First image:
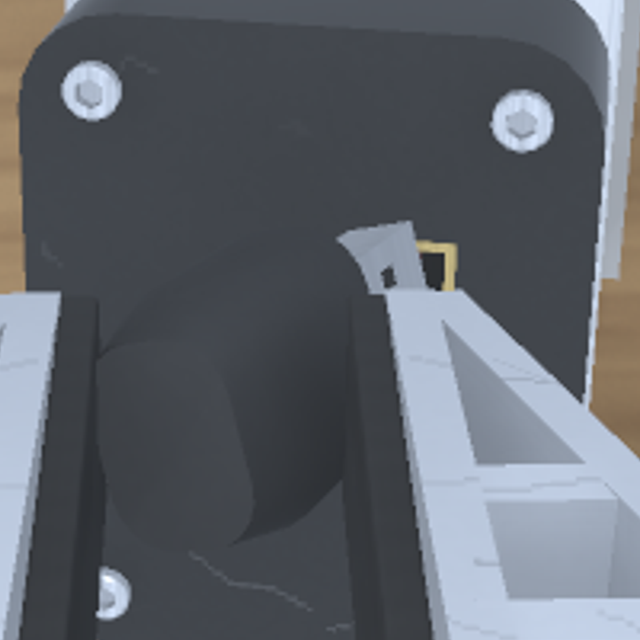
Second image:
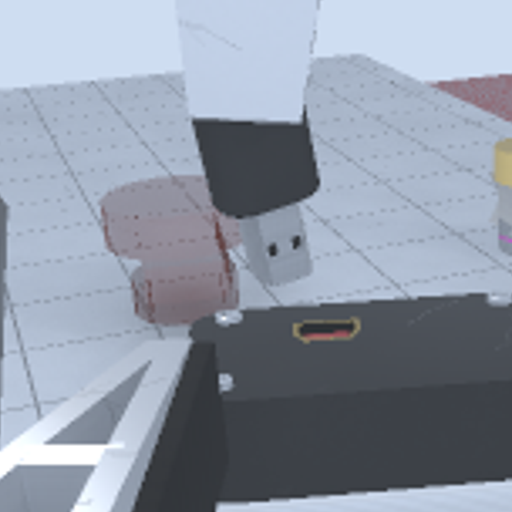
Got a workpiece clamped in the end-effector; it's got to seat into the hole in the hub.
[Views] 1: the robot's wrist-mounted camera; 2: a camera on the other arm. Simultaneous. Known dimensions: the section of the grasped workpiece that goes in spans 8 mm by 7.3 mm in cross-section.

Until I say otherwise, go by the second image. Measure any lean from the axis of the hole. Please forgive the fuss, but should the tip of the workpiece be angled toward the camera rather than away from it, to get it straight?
Yes
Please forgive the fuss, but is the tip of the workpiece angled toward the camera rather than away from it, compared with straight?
No
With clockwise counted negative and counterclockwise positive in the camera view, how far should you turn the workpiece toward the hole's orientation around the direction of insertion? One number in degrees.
-18.4°
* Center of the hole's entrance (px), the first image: (388, 302)
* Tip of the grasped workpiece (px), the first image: (374, 287)
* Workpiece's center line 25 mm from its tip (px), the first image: (208, 416)
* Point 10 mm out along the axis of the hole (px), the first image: (369, 368)
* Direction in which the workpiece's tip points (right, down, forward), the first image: [0.44, -0.25, 0.86]
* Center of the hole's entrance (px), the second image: (326, 330)
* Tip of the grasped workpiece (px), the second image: (284, 271)
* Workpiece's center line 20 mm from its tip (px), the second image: (254, 142)
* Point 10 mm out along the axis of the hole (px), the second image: (322, 263)
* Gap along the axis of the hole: 9.1 mm
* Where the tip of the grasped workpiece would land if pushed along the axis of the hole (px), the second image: (288, 332)
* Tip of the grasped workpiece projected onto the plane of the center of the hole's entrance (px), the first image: (391, 231)
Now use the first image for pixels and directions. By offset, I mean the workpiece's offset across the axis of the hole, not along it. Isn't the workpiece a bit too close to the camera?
Yes
